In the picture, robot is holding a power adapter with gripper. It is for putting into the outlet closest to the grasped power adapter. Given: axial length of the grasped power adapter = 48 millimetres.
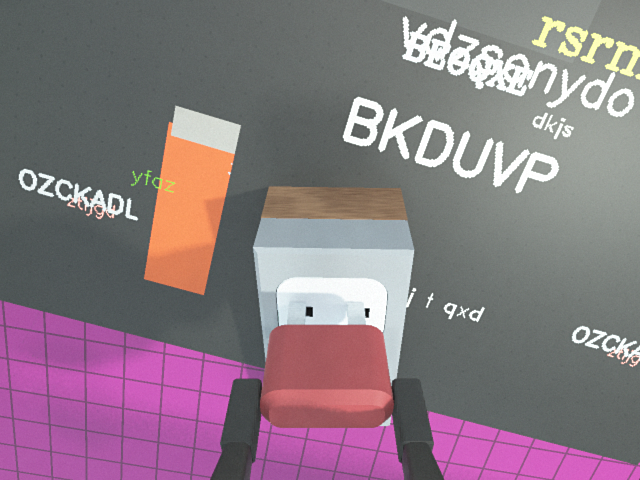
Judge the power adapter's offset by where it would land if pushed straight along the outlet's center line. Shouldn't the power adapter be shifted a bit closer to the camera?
No
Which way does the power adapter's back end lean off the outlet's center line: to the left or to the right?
Right
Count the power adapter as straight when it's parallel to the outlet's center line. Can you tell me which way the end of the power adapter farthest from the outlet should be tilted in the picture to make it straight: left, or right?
Left
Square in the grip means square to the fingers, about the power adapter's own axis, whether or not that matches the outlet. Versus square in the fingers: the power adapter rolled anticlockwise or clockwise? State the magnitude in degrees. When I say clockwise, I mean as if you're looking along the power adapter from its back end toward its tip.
0 degrees
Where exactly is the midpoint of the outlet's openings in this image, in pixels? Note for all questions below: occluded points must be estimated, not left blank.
(331, 312)
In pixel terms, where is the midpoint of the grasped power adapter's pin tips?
(326, 305)
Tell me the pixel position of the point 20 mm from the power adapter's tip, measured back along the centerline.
(326, 345)
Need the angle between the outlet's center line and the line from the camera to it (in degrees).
43
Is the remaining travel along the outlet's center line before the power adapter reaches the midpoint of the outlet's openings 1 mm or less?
Yes
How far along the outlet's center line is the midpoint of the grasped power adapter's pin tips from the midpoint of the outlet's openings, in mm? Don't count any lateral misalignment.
0.6 mm
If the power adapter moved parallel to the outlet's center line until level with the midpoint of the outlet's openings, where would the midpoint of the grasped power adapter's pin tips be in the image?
(326, 304)
